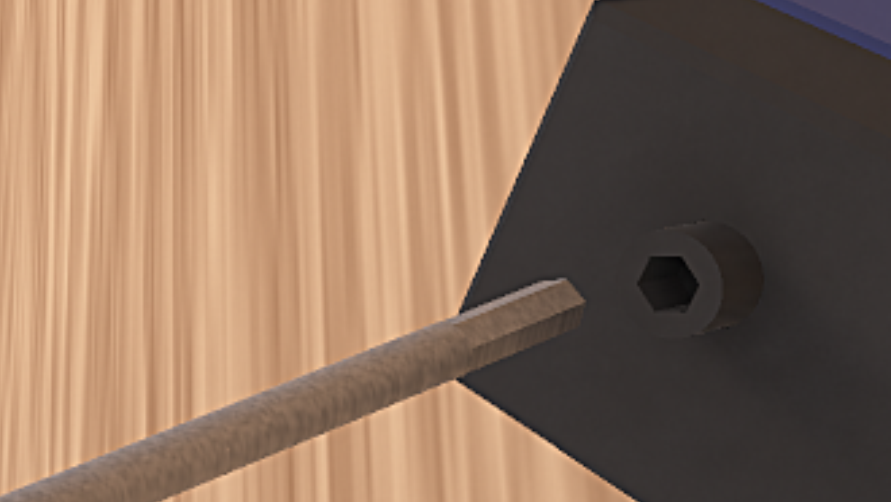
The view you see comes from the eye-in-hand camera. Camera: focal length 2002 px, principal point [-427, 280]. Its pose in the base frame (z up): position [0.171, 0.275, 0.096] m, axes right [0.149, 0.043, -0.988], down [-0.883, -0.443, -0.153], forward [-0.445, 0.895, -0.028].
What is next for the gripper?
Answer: Tilt the grasped hex driver's rear end 7° toward the top of the picture and 6° toward the viewer, pivoting on its tip. Twist it 5° clockwise, as seen from its rear end. Move the grasped hex driver 3.7 mm toward the viewer. Then slide it straight in.
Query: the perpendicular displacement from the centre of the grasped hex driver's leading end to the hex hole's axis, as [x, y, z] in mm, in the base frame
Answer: [2.1, -2.6, -1.6]
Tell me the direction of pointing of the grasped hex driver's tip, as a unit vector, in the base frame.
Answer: [0.18, 0.52, -0.83]
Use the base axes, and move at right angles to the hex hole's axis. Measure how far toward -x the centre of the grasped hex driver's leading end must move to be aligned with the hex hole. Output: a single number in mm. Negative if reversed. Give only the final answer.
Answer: -2.1
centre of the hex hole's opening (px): [667, 284]
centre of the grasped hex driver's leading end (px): [563, 302]
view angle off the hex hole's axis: 33°
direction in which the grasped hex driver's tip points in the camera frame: [0.87, -0.27, 0.41]
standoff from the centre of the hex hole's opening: 4.7 mm
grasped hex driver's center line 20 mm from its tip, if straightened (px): [338, 353]
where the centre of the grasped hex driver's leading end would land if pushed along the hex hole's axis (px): [611, 291]
